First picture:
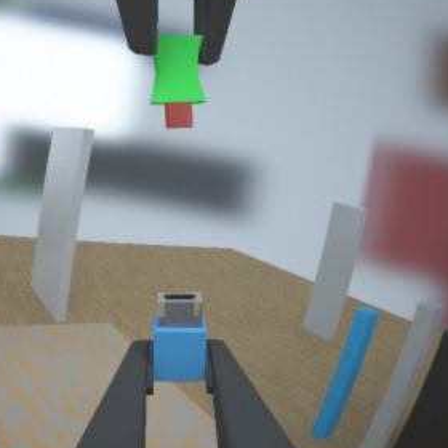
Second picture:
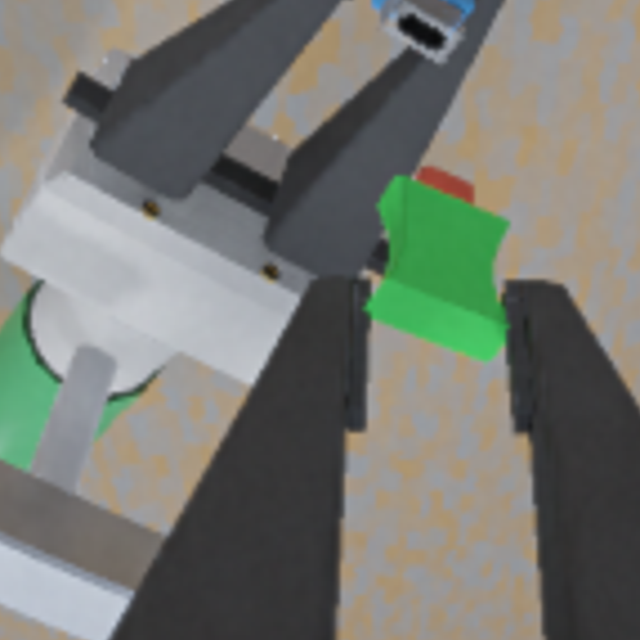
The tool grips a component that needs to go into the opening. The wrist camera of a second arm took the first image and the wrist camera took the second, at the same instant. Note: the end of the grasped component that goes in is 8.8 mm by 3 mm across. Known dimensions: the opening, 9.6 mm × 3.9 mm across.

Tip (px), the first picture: [179, 128]
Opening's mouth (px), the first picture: [179, 296]
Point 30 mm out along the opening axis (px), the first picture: [180, 201]
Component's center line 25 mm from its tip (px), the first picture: [175, 50]
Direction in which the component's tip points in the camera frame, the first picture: [0.05, 0.99, 0.15]
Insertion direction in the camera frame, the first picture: [0.00, 0.99, 0.15]
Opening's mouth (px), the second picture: [421, 32]
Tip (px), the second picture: [446, 181]
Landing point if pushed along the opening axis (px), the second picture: [442, 4]
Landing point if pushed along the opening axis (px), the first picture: [178, 288]

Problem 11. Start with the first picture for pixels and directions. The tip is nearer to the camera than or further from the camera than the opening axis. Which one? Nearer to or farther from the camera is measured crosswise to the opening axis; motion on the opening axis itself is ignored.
Further

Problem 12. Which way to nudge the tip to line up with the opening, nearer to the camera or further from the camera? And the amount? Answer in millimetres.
Nearer, 7.0 mm

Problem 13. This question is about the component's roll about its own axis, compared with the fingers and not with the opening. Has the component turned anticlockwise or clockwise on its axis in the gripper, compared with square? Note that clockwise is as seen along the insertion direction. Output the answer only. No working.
Clockwise

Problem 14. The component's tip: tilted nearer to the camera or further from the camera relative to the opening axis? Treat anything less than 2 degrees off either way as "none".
none
